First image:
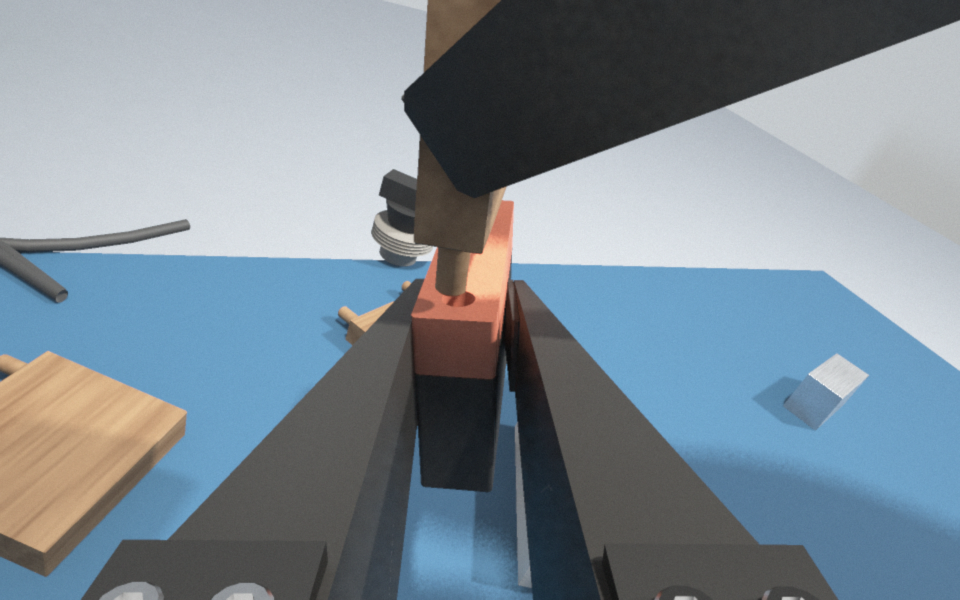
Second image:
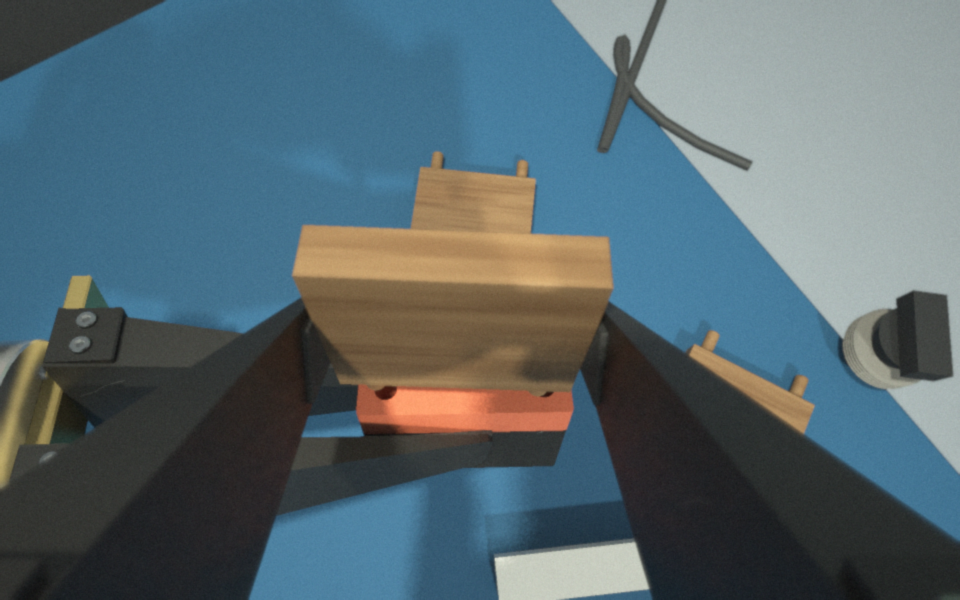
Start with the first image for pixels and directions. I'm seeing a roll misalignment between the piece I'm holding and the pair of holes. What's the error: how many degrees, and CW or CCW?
3° CW
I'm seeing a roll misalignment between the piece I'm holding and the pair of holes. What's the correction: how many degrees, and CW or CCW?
3° CCW
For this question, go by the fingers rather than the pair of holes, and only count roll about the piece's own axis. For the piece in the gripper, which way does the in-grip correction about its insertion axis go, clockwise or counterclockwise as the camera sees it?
counterclockwise
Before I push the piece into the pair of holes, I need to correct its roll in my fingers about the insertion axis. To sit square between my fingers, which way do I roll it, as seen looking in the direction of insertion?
Counterclockwise
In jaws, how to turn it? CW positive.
-2°
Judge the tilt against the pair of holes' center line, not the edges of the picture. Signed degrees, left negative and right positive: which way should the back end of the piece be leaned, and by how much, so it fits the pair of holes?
-6°
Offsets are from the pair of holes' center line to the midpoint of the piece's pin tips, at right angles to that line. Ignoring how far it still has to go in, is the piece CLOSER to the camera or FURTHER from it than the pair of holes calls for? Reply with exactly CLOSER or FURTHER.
CLOSER
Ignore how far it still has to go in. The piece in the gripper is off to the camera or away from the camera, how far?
To the camera, 2.5 mm.
